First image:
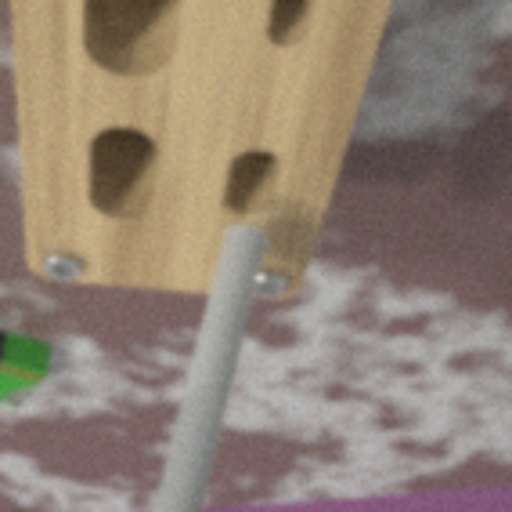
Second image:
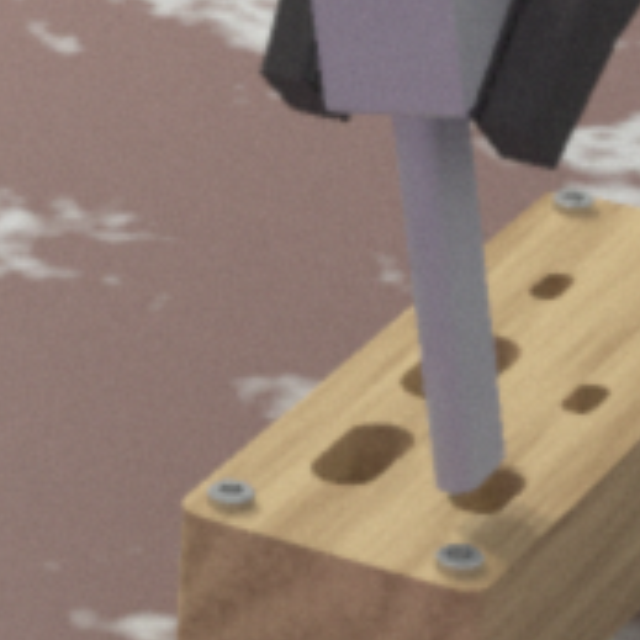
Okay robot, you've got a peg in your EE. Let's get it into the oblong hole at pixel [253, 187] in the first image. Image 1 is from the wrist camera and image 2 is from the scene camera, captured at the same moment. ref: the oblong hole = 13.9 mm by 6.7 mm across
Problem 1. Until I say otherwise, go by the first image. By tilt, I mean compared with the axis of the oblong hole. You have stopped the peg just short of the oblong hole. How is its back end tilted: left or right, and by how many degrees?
Left, 10°
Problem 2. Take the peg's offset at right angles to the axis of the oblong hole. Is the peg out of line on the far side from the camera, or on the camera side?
On the far side from the camera, 6.8 mm.
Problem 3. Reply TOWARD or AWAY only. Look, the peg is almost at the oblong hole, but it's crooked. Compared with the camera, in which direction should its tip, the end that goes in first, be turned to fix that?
AWAY
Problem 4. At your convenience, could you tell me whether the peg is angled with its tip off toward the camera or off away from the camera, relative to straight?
Toward
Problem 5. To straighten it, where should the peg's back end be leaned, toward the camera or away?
It should be leaned toward the camera.
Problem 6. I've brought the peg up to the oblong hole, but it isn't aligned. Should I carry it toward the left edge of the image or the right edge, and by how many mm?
The right edge, 0.9 mm
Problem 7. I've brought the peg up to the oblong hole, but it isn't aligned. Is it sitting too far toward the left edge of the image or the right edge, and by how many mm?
The left edge, 0.9 mm
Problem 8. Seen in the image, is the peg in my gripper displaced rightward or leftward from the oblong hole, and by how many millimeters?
Leftward, 0.9 mm
